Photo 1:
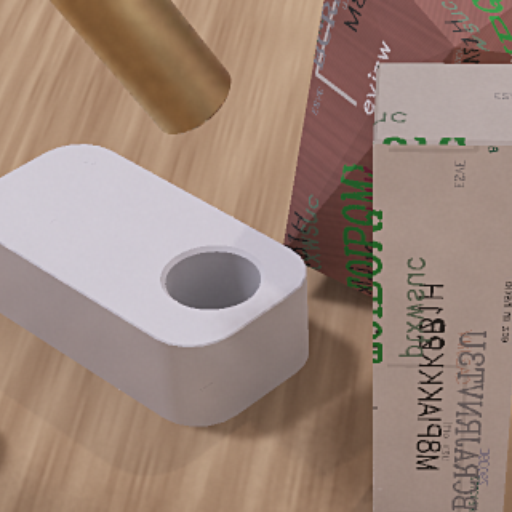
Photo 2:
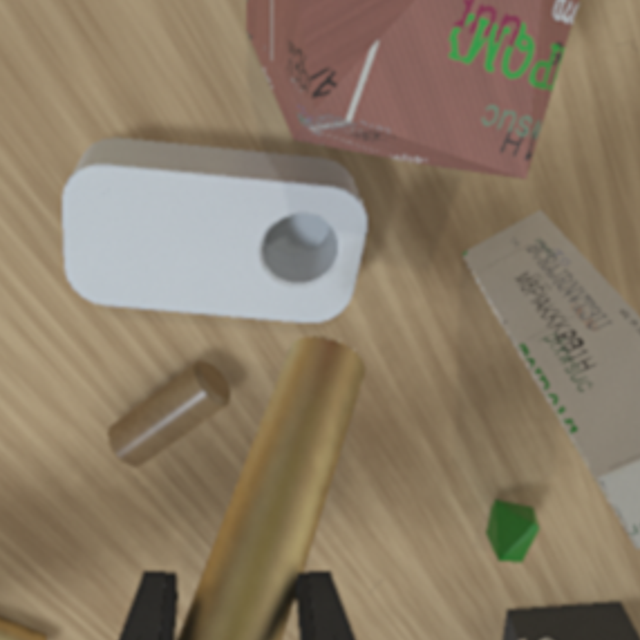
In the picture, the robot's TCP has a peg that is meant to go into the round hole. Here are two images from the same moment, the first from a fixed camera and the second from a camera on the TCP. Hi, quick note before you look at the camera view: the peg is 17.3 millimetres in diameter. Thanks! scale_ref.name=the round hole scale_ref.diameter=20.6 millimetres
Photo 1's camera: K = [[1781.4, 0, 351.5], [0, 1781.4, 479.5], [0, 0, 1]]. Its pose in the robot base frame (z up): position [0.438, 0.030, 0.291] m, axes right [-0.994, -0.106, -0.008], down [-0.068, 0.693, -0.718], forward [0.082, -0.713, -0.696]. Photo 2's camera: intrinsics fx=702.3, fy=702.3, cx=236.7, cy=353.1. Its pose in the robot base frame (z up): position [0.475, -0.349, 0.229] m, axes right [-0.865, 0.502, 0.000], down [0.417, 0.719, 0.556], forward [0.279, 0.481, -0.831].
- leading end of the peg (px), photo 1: (196, 103)
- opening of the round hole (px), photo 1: (212, 276)
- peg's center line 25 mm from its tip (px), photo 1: (119, 10)
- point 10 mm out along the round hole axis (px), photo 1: (209, 238)
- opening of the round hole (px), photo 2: (300, 251)
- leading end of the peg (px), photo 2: (327, 358)
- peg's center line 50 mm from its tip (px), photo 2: (251, 578)
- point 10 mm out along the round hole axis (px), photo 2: (303, 268)
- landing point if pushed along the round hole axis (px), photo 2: (309, 263)
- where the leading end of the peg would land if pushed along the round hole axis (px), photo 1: (211, 290)
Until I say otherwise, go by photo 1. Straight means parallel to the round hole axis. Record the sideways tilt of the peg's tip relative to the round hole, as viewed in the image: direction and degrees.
Right, 31°
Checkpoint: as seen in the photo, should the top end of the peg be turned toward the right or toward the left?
right
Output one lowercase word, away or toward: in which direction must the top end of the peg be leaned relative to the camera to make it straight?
away
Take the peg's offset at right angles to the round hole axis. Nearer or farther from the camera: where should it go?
farther
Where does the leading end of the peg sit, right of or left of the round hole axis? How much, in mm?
left, 1 mm
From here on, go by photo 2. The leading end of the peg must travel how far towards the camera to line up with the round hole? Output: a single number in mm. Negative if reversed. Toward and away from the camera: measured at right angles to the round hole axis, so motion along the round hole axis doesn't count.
4
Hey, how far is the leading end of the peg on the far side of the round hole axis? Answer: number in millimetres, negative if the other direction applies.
4
